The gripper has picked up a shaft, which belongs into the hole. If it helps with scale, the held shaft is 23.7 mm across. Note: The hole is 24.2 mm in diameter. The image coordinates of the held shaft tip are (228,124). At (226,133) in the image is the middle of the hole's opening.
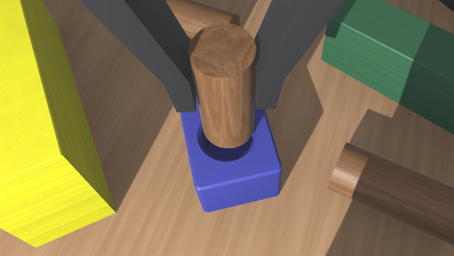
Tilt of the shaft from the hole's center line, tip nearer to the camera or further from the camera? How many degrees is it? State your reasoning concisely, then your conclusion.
Tip at (228,124)
50 mm back along its center line: (223,62)
If it were straight, that would be at (219,61)
The difference has a component of 1.1 px nearer to the camera
At about 2.24 px/mm, that's 1.1 / 2.24 = 0.5 mm
Its top leans asin(0.5 / 50) = 1° that way, so its tip points further from the camera
=> further, 1°
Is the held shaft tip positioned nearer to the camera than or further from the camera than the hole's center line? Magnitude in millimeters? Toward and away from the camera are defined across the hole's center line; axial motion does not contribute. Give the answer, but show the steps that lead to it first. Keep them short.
Tip at (228,124), hole at (226,133)
Gap along the axis ≈ 1.5 mm
Pushed straight in, it lands at (228,126)
Its miss has a component of 7.2 px further from the camera
Scale that way ≈ 1.95 px/mm
Offset = 7.2 / 1.95 = 3.7 mm
=> further, 3.7 mm
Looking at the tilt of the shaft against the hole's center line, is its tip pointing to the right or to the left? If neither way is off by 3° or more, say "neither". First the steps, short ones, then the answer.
Tip at (228,124)
50 mm back along its center line: (223,62)
If it were straight, that would be at (219,61)
The difference has a component of 4.0 px to the right
At about 2.74 px/mm, that's 4.0 / 2.74 = 1.5 mm
Its top leans asin(1.5 / 50) = 2° that way, so its tip points to the left
=> neither
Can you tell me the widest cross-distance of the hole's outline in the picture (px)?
53 px
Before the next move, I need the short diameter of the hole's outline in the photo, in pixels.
47 px
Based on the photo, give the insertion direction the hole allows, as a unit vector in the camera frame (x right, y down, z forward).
[0.08, 0.51, 0.86]
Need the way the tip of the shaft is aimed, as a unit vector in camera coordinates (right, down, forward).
[0.05, 0.51, 0.86]
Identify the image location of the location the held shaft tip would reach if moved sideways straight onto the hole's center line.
(226,132)
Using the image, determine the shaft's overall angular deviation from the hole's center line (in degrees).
2°
